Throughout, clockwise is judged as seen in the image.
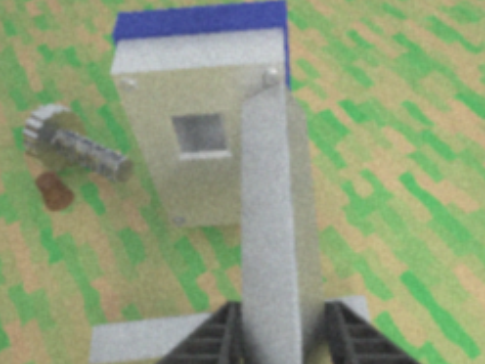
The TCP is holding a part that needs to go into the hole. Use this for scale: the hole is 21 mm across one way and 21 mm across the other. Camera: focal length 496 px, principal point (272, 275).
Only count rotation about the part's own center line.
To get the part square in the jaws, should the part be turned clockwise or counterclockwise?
clockwise
